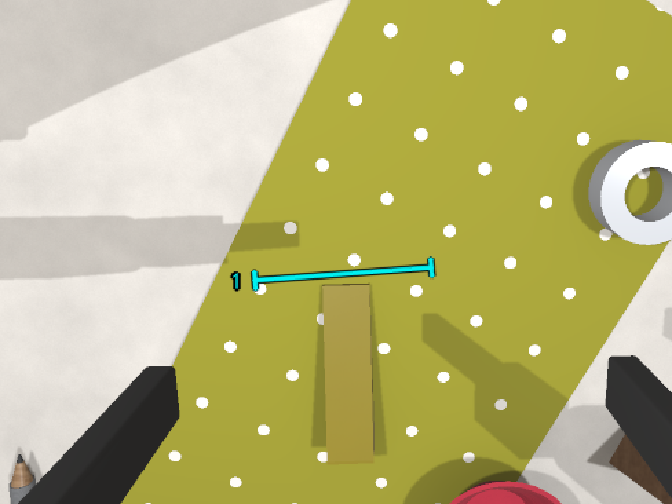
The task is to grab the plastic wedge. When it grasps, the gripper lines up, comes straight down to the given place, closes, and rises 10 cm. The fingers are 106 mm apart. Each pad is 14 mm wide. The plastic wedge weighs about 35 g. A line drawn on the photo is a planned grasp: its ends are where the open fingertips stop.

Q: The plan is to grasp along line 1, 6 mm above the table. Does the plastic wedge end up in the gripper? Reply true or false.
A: false
